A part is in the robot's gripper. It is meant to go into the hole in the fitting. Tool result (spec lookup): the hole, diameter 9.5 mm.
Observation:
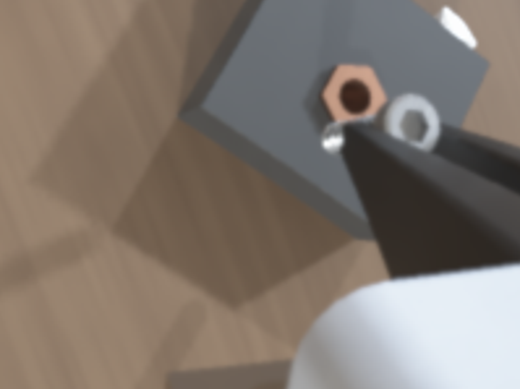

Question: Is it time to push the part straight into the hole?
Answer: No. Move the part 9.2 mm up in the image and 11.4 mm away from the camera. Then guide it straight in.
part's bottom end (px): (336, 139)
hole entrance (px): (355, 96)
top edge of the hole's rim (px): (351, 78)
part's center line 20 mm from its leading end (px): (370, 133)
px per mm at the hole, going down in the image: 4.0
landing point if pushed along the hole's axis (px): (323, 140)
